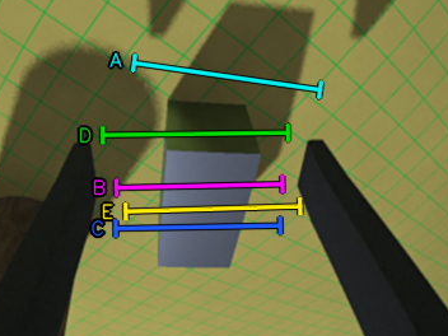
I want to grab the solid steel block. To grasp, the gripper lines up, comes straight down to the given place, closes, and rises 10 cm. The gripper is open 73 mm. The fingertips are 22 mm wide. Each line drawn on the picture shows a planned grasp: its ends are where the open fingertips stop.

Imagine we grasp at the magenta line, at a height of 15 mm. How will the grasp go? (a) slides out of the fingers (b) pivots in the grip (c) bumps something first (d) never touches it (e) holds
e
